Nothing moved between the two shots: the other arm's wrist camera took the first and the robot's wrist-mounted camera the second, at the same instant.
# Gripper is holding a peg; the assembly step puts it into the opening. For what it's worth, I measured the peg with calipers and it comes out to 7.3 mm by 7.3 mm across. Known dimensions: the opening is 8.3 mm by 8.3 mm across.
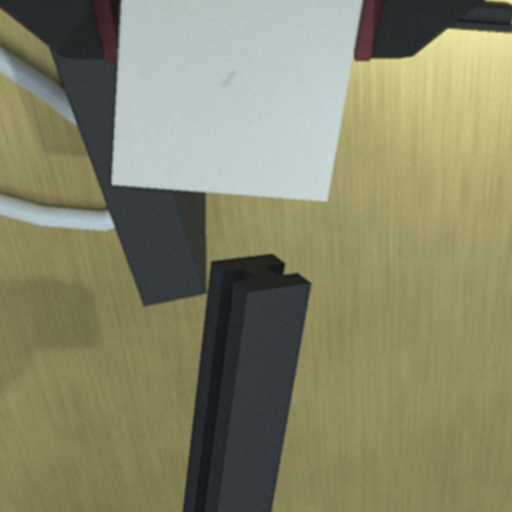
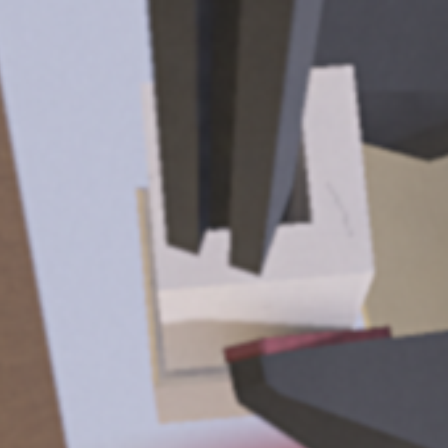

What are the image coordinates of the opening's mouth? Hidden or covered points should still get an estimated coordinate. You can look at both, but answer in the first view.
x=213, y=159

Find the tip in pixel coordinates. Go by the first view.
x=260, y=271

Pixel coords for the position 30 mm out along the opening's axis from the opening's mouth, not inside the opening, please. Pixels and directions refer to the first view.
x=182, y=436

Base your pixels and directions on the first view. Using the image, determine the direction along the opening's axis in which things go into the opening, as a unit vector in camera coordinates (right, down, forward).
[0.12, -0.88, -0.46]

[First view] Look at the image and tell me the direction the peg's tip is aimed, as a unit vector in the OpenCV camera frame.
[0.12, -0.88, -0.46]

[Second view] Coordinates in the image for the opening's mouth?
x=256, y=177

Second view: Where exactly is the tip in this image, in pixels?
x=229, y=215

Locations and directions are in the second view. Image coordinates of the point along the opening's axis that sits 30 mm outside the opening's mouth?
x=269, y=42

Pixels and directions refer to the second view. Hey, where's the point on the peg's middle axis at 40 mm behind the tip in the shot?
x=239, y=8

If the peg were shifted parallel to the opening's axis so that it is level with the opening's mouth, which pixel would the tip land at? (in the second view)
x=227, y=255

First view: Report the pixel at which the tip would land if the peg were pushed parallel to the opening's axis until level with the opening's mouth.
x=277, y=155

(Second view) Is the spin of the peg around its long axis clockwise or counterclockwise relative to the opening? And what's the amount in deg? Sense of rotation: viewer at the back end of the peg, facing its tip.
clockwise, 24 degrees

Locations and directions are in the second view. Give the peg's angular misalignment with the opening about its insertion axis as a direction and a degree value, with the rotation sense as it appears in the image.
clockwise 24 deg

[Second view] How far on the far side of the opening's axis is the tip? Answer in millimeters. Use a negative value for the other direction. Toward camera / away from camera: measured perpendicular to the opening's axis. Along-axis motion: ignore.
-6.6

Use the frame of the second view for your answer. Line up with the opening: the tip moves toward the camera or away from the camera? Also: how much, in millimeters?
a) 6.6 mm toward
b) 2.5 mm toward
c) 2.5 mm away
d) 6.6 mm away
d

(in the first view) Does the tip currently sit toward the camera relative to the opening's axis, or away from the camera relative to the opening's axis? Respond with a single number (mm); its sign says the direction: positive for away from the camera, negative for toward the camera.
3.8

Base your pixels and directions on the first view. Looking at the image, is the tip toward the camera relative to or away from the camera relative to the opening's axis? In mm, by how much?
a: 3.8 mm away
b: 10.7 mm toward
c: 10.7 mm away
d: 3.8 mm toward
a
